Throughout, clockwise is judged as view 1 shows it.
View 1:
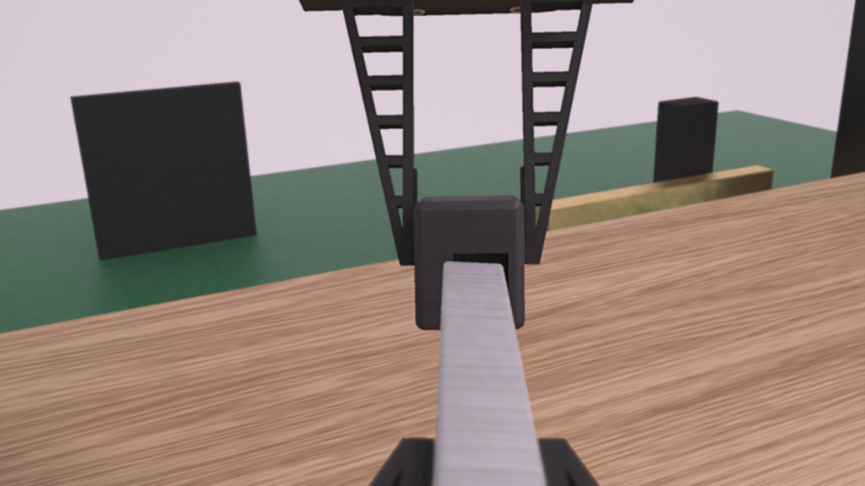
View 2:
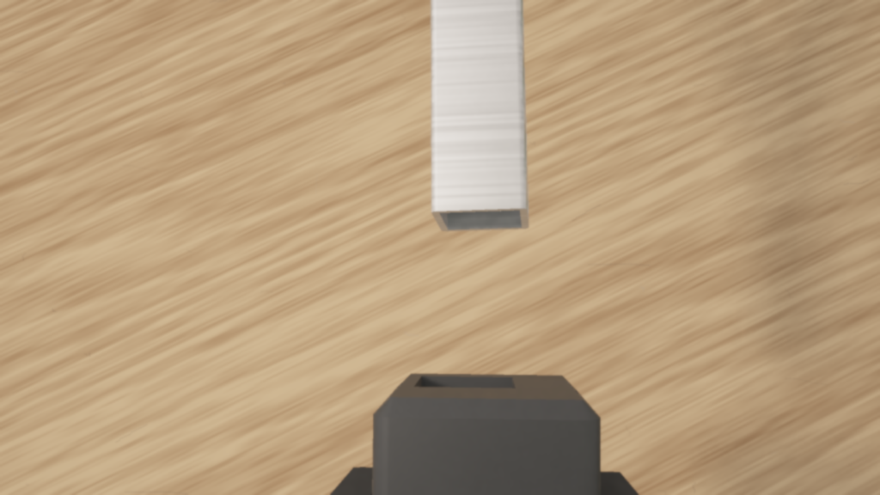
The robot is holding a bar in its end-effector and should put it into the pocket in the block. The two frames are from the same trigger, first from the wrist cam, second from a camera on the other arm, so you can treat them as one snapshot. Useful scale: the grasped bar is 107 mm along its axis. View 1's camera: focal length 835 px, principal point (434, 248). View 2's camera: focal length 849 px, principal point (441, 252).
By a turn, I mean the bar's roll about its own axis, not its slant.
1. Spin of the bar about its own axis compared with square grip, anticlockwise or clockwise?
clockwise
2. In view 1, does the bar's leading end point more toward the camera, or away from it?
away
